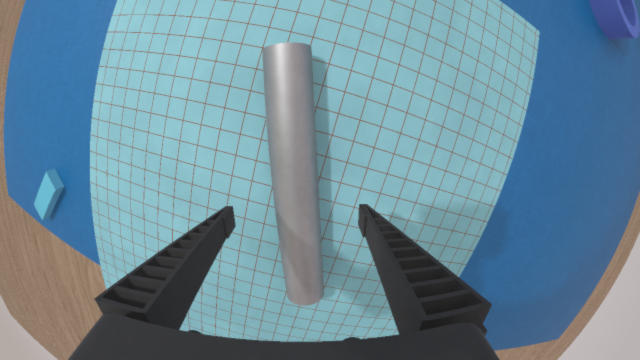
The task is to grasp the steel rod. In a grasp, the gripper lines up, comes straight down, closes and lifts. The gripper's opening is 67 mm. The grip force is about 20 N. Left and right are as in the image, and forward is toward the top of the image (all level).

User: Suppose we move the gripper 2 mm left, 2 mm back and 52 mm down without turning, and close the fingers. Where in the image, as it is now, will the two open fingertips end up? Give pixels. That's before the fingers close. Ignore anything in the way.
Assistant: (251, 189) and (343, 187)

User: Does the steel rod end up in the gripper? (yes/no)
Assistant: yes

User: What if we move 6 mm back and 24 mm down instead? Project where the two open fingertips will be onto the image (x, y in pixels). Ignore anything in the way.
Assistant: (246, 209) and (351, 207)

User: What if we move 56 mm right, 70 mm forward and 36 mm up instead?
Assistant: (350, 67) and (505, 85)

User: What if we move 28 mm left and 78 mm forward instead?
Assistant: (175, 74) and (303, 61)

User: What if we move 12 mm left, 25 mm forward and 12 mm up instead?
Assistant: (200, 177) and (339, 174)

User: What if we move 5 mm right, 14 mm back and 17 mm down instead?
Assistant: (252, 225) and (360, 223)

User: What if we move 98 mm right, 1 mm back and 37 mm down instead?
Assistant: (393, 193) and (472, 190)

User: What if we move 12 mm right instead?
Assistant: (255, 216) and (379, 213)
